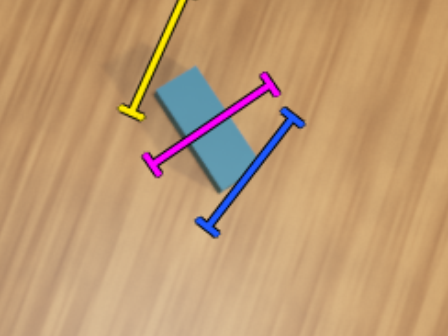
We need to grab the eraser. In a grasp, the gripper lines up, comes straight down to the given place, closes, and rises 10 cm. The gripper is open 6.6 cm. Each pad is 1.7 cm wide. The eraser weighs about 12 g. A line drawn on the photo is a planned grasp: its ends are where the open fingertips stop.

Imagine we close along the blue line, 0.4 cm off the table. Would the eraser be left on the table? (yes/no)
no
